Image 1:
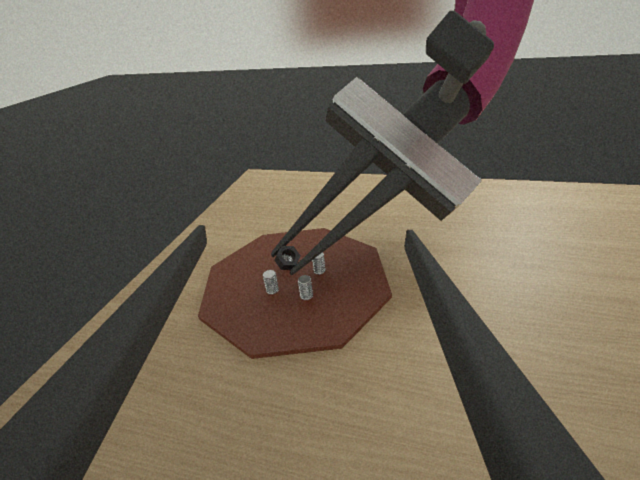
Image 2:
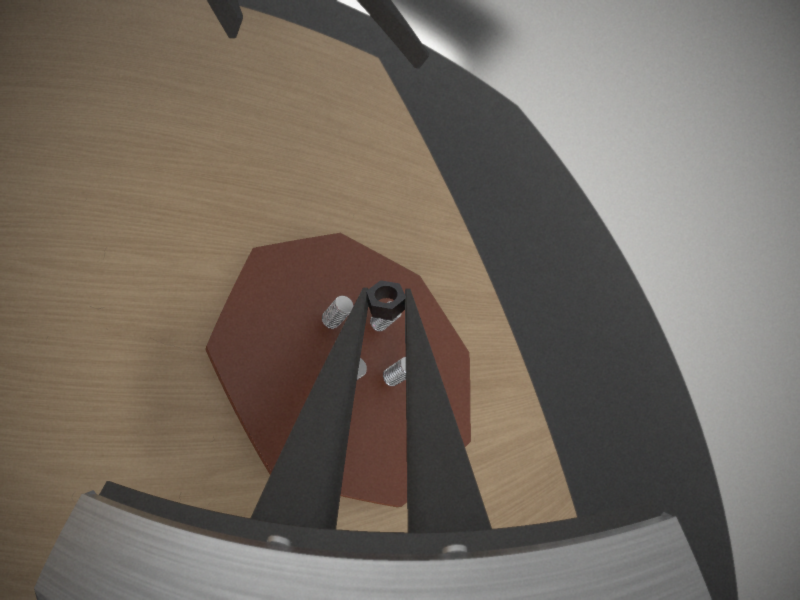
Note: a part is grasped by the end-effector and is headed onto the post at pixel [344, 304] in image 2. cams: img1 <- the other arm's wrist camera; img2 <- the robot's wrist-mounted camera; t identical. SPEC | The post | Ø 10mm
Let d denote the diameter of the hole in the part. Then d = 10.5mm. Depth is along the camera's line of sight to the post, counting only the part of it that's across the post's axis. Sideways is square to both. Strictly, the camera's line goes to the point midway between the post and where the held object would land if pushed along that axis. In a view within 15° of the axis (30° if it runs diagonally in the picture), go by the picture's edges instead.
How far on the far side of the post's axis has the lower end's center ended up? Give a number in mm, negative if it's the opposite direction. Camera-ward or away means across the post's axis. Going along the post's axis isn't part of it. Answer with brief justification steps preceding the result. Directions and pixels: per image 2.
Image 2: lower end at (386, 306), post at (344, 304)
Image 1: lower end at (285, 260), post at (304, 279)
Let g be the gap along the axis, d the offset away from image 2's camera, and s the offset downward in image 2
s ≈ 14.5 mm
In image 2 it looks 12.2 mm out along the axis: 0.67 g + 0.74 d - 0.05 s = 12.2
In image 1 it looks 15.5 mm out along the axis: 0.78 g - 0.17 d + 0.61 s = 15.5
Solving: g = 10.3 mm, d = 8.1 mm
Answer: 8.1
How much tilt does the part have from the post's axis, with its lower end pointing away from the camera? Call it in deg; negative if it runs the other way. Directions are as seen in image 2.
14
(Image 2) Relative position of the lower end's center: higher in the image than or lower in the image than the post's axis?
Lower
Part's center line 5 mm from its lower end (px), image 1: (287, 257)
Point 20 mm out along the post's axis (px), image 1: (301, 257)
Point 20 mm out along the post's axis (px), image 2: (365, 281)
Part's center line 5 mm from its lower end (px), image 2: (386, 299)
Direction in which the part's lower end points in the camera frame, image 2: [-0.02, 0.67, 0.74]
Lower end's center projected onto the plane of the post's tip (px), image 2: (375, 316)
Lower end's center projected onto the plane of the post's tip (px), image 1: (287, 271)
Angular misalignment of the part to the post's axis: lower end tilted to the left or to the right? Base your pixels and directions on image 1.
Left
